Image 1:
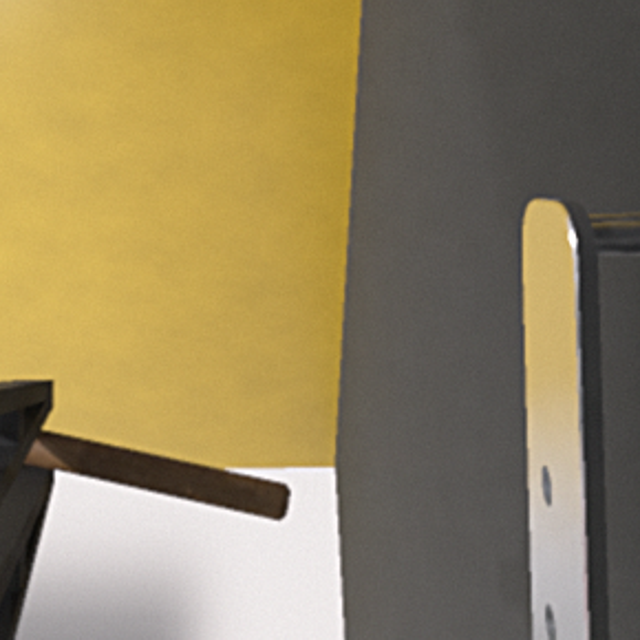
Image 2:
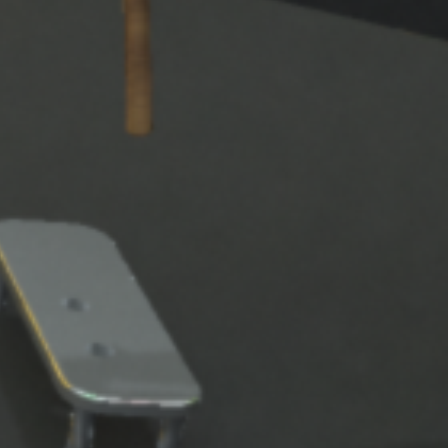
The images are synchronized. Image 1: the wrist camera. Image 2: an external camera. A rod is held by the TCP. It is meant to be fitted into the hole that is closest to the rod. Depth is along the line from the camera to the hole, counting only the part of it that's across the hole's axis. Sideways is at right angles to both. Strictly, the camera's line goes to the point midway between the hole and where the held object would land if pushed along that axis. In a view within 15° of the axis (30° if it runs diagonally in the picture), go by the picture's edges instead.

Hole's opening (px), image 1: (546, 485)
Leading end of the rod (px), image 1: (288, 503)
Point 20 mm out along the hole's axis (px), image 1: (425, 486)
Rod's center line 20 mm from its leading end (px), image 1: (167, 476)
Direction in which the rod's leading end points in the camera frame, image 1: [0.97, 0.15, -0.18]
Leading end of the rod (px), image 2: (140, 134)
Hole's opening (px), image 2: (75, 304)
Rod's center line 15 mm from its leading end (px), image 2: (138, 69)
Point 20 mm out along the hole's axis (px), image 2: (89, 225)
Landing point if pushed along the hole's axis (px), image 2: (107, 306)
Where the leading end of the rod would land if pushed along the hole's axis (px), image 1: (560, 501)
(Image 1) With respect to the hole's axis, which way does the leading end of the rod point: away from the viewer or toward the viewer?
Toward
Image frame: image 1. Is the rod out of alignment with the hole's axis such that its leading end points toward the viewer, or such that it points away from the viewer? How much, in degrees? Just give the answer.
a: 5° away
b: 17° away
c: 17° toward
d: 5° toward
d
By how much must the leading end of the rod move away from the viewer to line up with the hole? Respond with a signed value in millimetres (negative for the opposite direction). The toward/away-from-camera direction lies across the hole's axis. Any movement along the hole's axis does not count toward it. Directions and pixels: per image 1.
7.4
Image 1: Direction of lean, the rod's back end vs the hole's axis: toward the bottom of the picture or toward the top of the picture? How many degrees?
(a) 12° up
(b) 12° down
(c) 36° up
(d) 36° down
a
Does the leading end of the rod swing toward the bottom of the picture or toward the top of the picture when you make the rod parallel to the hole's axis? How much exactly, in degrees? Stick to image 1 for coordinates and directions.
12° up
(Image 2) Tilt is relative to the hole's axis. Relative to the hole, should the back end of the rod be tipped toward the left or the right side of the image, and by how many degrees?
Toward the right side, 11 degrees
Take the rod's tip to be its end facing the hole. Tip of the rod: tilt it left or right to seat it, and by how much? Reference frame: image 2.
Left by 11°
